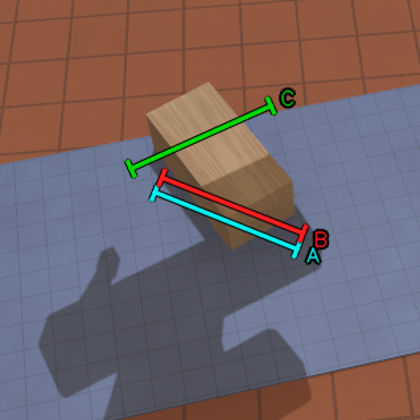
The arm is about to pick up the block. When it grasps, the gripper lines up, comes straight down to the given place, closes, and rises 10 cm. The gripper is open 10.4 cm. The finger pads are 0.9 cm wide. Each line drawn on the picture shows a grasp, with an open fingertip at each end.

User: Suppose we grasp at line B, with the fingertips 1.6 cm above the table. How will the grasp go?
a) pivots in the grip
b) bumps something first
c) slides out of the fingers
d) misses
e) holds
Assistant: c
